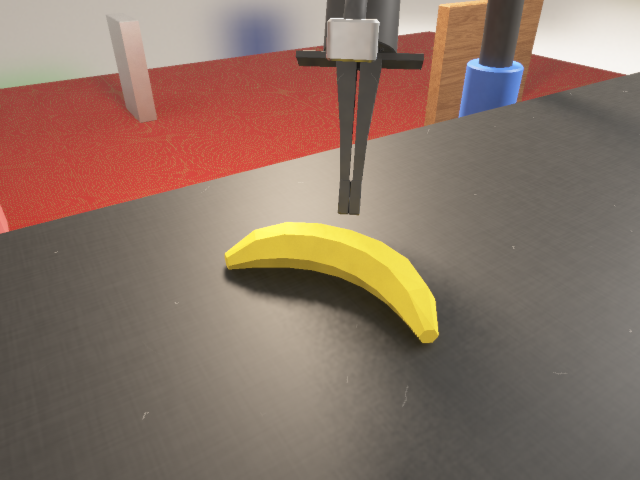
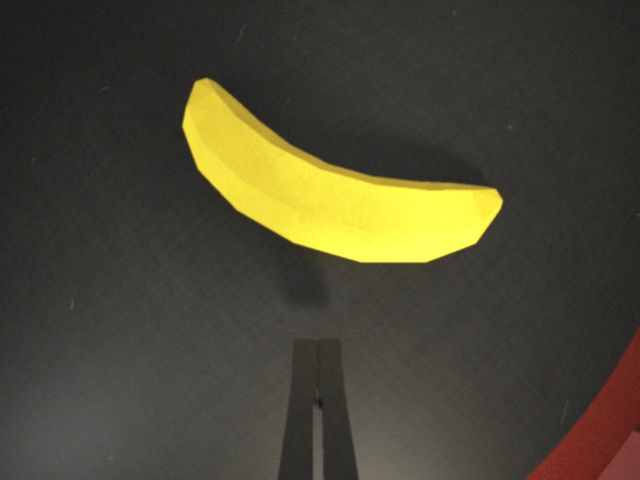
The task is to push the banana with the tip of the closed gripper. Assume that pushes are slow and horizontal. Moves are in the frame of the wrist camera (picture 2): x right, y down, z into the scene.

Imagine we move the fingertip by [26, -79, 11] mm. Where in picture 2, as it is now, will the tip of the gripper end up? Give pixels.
[378, 146]

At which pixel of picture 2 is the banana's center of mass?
[320, 182]

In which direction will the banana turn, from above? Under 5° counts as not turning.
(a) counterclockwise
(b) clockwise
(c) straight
a

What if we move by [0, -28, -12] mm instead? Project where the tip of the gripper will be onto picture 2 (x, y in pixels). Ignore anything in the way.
[316, 277]
